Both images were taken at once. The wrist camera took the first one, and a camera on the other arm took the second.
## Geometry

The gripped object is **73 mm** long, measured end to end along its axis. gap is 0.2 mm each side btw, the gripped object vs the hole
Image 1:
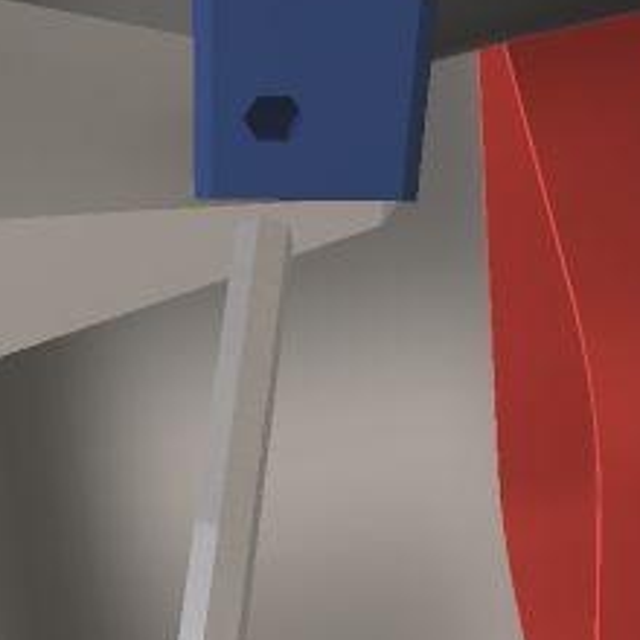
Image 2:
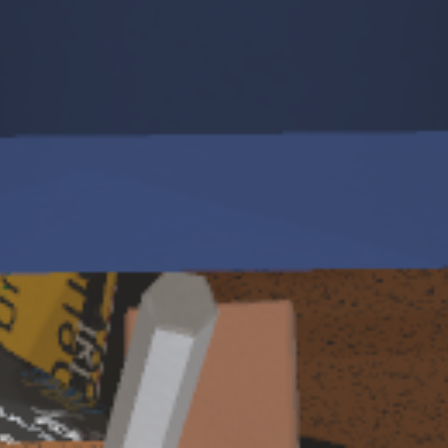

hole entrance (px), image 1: [274, 118]
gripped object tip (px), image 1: [265, 233]
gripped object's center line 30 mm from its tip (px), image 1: [220, 577]
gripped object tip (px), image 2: [181, 300]
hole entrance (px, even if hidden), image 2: [150, 166]
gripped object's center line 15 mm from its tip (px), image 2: [147, 419]
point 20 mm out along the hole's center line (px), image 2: [161, 321]
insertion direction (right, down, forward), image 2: [0.00, -0.64, -0.77]
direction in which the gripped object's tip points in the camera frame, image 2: [0.16, -0.70, -0.70]
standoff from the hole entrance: 16 mm
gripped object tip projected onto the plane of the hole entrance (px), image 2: [175, 176]
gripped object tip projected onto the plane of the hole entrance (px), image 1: [267, 104]
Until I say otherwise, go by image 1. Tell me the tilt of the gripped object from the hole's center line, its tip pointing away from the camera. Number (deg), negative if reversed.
-9
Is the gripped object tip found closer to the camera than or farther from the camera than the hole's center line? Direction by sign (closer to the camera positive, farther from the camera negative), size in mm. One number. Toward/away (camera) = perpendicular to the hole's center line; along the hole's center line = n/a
1
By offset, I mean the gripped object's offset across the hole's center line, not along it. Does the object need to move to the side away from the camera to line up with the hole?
Yes
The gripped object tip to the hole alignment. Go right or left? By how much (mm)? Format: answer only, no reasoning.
right, 1 mm
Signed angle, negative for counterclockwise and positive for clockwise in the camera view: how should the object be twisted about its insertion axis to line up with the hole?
-20°
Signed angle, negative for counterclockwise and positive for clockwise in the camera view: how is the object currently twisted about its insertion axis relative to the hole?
20°
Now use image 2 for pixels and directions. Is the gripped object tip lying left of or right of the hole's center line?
right
